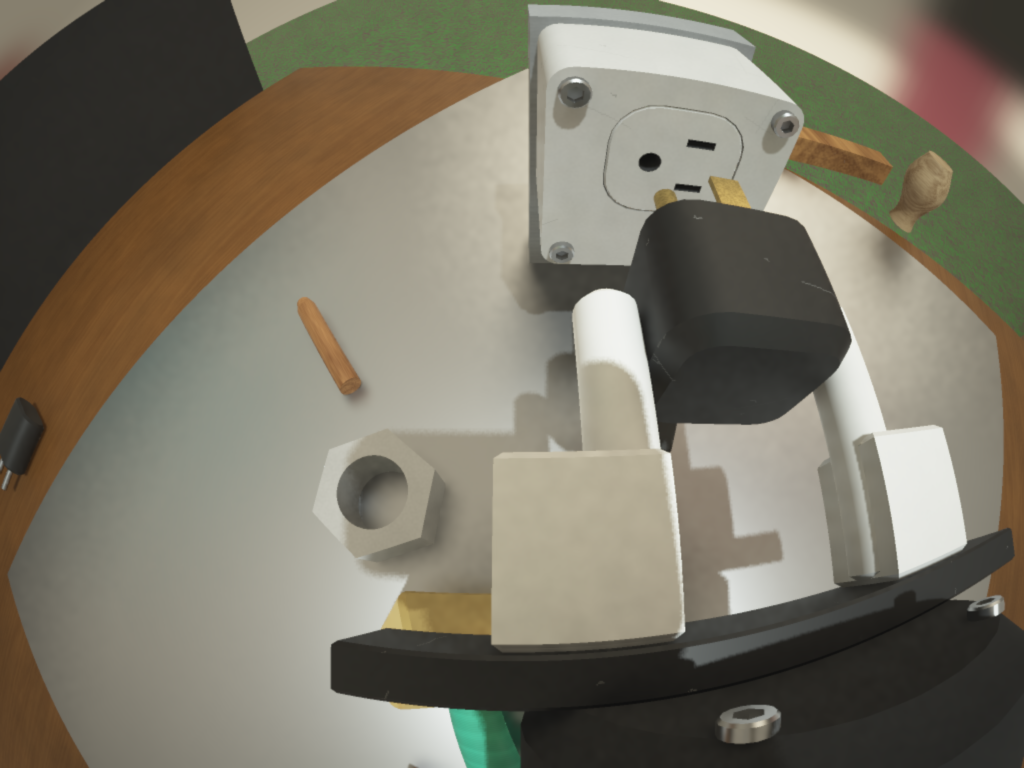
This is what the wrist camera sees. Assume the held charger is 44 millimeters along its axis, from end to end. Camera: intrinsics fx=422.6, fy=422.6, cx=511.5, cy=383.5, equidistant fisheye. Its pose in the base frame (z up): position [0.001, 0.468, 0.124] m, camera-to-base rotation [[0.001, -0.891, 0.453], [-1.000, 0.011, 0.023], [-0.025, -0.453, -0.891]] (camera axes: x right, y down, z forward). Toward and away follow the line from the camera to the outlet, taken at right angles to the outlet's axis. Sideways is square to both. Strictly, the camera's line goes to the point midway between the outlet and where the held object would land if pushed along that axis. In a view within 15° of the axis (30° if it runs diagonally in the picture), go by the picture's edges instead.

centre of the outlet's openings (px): [674, 164]
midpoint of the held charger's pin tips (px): [691, 199]
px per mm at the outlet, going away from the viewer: 3.5
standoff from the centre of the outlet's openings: 13.3 mm
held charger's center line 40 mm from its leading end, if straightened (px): [751, 370]
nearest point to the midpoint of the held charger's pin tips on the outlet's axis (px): [690, 200]
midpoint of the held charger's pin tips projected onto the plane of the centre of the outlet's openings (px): [674, 164]

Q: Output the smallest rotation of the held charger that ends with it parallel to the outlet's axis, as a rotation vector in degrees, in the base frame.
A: [0, 0, 3]

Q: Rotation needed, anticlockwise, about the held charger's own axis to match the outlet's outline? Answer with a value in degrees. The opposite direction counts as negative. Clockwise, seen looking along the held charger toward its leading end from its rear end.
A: 0

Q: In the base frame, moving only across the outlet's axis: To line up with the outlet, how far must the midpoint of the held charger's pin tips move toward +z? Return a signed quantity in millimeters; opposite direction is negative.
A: -0.2

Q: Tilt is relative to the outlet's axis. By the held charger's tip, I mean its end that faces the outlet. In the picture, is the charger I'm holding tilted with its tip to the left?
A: No

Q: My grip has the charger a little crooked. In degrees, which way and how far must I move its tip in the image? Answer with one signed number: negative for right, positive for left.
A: 3°

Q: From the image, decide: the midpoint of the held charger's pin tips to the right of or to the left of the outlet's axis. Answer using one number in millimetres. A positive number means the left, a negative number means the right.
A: -0.2

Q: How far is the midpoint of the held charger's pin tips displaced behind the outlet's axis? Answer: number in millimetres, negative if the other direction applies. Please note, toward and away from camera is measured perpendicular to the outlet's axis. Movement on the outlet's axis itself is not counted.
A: -0.1

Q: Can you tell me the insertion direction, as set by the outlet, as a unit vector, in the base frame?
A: [1.00, 0.00, 0.00]
